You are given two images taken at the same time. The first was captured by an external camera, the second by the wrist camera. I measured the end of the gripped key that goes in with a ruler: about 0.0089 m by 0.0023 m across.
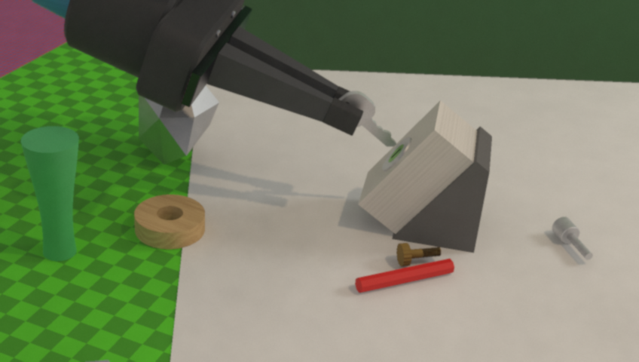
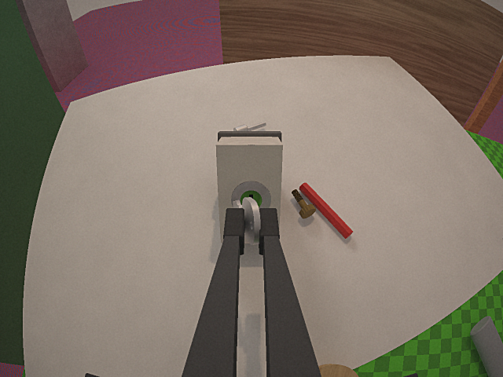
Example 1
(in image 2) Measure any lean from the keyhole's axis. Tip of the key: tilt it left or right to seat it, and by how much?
Right by 15°
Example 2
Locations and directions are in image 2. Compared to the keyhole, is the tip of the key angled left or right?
Left.
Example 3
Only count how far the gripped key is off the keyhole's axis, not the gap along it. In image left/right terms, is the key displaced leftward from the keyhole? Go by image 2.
Yes
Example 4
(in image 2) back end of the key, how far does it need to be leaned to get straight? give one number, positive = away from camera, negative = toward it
+11°
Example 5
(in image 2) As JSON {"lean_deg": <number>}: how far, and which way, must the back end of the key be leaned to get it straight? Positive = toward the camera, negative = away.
{"lean_deg": -11}
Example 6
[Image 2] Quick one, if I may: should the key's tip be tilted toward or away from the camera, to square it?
Toward
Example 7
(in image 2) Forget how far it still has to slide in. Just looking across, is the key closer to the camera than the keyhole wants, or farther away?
farther away
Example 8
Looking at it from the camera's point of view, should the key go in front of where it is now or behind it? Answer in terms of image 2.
front
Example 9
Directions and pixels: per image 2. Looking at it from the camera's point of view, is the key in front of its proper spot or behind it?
behind
